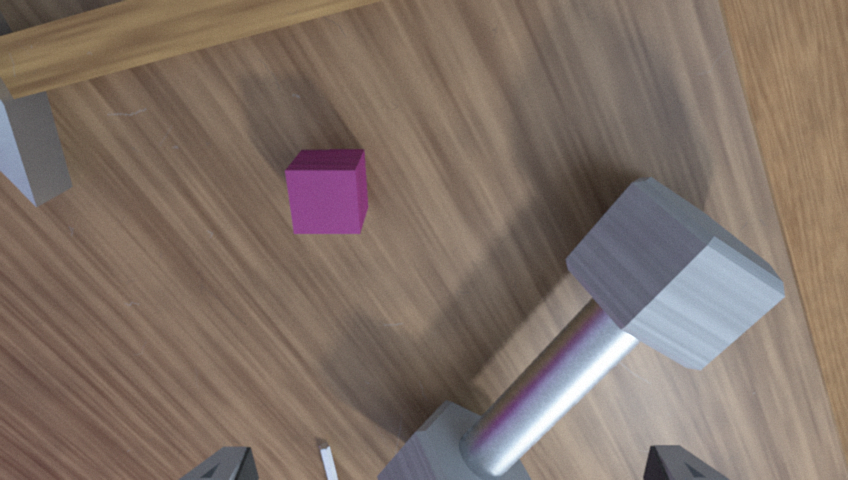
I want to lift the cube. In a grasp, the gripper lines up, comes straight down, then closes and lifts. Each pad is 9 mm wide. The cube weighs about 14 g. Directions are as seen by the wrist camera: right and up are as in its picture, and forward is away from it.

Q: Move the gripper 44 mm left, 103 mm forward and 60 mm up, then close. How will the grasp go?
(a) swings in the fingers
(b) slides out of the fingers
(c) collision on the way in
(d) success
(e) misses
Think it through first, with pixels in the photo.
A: Open fingertips: (230, 195) and (418, 191)
Their height above the table: 10 mm
Way in: clear.
The fingers overlap it by 14 mm from their tips.
Width at the pads: 24 mm
Once gripped, the pads press on it head-on.
Weight: about 14 g
Center of mass: (330, 190), 2 mm horizontally from the middle of where it's gripped
The pads can hold that.
Answer: d

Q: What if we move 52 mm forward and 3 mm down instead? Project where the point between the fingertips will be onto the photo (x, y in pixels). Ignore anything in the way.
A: (439, 394)

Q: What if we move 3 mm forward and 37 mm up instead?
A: (447, 264)

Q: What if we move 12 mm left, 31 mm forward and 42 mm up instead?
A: (393, 240)

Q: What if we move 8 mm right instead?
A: (490, 461)
